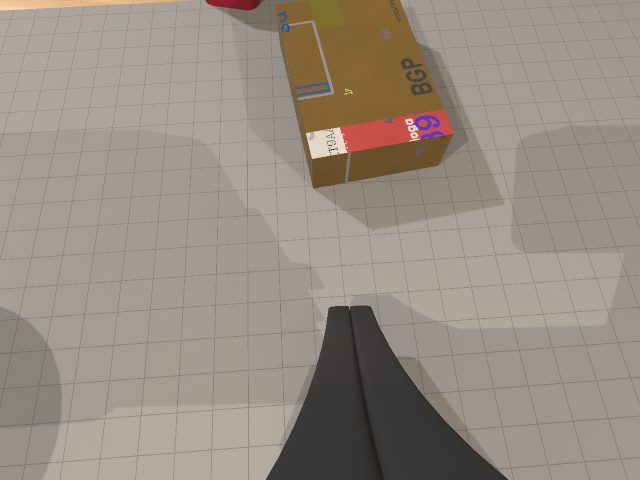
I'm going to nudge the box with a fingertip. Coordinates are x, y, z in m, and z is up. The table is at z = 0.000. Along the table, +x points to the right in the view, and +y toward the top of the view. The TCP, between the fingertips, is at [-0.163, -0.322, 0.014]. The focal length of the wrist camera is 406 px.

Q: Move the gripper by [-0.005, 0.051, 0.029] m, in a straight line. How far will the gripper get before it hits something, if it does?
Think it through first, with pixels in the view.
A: Path of the gripper's tip: [349, 311] to [335, 128]
Height above the table: 0.014 m to 0.043 m
Nothing is in the way.
Answer: All the way

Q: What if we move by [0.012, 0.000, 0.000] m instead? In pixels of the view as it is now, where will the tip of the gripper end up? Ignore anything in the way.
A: [385, 311]

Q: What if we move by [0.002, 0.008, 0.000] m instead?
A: [354, 289]

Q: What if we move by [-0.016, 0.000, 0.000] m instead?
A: [301, 311]

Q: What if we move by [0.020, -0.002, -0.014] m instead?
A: [402, 325]
